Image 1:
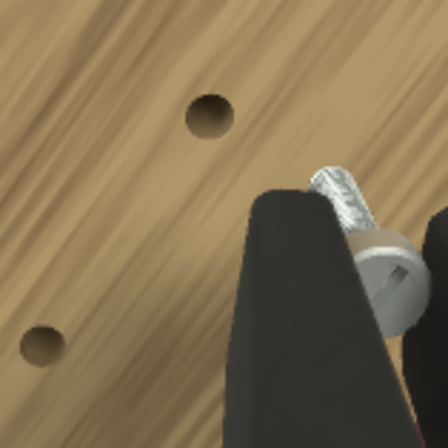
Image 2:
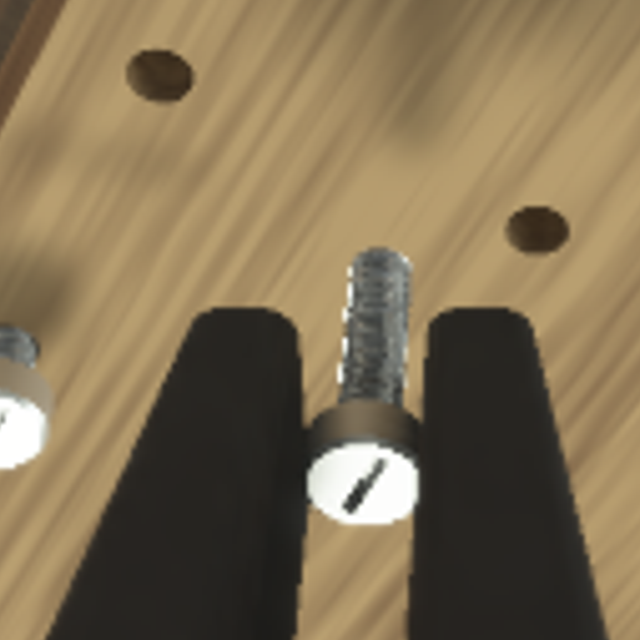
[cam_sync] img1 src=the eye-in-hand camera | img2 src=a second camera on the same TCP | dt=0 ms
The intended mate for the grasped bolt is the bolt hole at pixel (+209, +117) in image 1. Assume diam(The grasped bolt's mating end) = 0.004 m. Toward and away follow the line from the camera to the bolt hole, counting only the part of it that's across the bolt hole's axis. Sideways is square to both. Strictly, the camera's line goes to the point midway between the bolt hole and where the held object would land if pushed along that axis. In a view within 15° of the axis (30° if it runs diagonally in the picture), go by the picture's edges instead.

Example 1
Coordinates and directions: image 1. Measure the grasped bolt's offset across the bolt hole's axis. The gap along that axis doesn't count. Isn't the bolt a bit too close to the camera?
No
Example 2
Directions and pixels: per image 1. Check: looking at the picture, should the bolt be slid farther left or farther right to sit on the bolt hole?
Farther left
